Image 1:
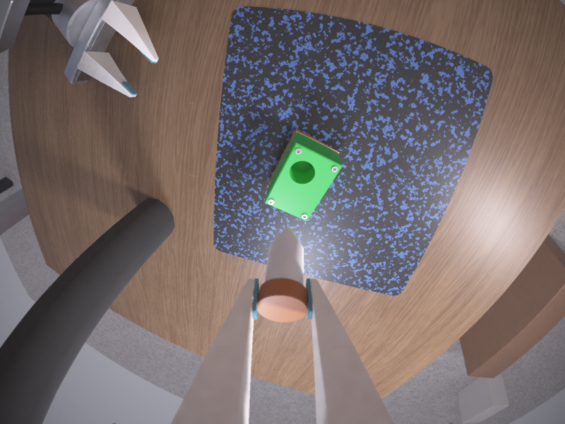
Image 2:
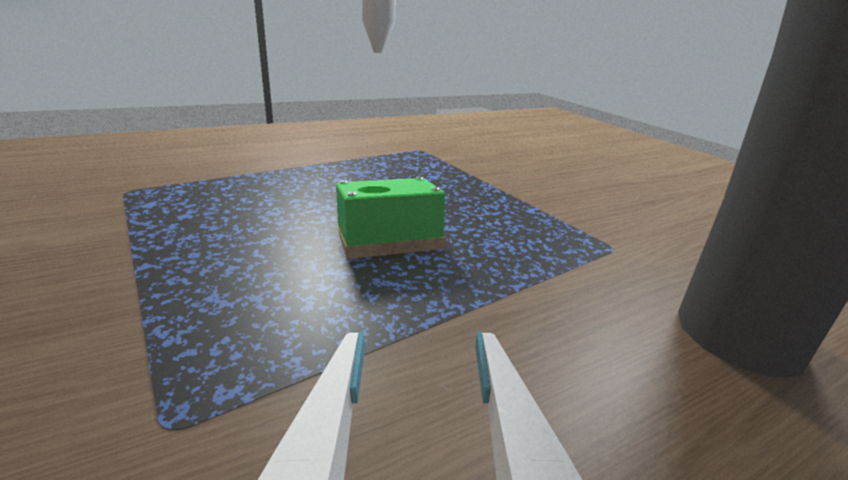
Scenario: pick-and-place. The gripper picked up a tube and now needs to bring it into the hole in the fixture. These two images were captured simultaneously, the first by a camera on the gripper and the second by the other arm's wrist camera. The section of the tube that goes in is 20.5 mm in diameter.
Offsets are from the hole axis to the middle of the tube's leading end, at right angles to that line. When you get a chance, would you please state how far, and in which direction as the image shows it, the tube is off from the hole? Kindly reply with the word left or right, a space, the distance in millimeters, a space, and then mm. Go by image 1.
left 8.7 mm
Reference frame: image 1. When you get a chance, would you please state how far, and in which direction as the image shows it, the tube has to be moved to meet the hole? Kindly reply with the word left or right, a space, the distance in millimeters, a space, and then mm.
right 8.7 mm
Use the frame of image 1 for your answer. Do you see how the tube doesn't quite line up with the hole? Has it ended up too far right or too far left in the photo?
It's ended up too far left.
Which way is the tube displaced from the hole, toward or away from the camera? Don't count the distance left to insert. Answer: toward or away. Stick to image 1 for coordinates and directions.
toward
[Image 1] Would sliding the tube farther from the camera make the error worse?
No
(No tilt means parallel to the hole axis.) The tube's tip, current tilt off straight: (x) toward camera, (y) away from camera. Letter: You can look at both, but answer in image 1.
x
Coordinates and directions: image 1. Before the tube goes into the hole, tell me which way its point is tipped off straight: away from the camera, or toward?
Toward
